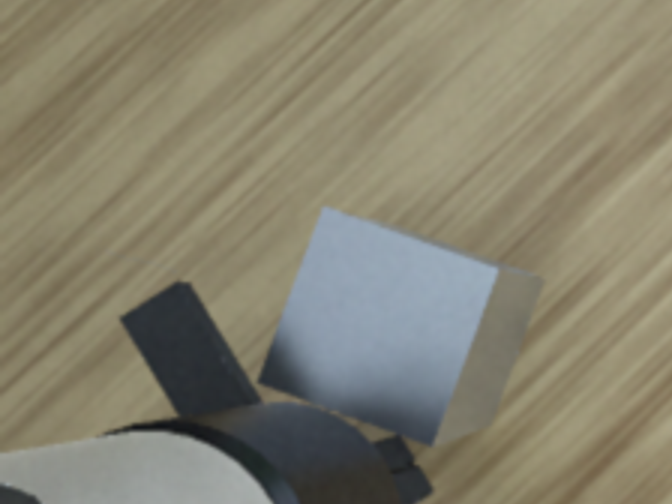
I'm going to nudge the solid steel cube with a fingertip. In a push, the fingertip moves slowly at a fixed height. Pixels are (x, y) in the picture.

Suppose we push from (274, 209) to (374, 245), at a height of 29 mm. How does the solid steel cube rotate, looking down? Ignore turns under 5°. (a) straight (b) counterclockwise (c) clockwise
c
